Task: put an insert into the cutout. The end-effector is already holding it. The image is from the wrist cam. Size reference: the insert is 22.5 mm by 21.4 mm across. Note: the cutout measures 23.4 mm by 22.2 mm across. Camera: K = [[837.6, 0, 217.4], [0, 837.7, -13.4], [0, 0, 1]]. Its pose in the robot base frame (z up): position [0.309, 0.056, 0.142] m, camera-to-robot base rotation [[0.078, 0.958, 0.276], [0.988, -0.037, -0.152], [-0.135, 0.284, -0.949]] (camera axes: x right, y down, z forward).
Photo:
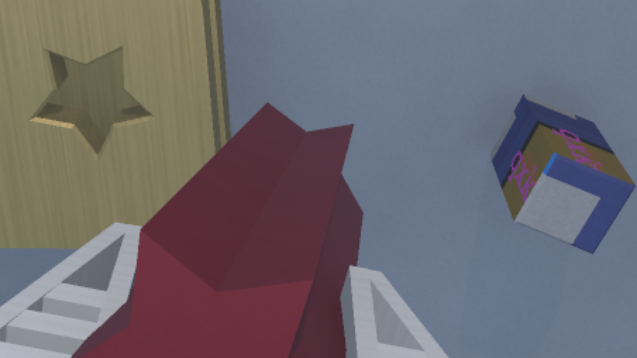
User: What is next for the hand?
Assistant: Swing the insert's back end 9° right and 13° farther from the camera, pivoting on its tip. Roll it 14° counterclockwise, as seen from its back end. Move the insert 38.3 mm left and 16.2 mm farther from the camera. Then push it straight in.
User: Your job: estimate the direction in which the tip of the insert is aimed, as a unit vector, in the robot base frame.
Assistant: [0.27, 0.05, -0.96]
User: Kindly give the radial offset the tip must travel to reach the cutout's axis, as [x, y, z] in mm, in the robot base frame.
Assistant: [-1.1, -41.6, 0.0]
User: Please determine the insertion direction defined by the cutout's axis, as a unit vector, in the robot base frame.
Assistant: [0.00, 0.00, -1.00]
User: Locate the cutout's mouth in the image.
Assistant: (89, 99)
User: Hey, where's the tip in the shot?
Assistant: (297, 171)
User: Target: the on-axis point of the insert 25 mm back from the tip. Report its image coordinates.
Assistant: (276, 215)
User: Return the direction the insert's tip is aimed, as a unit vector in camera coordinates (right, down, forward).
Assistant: [0.20, -0.01, 0.98]
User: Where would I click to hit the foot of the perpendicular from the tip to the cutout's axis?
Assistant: (44, 166)
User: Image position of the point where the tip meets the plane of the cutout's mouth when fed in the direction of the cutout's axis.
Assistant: (304, 101)
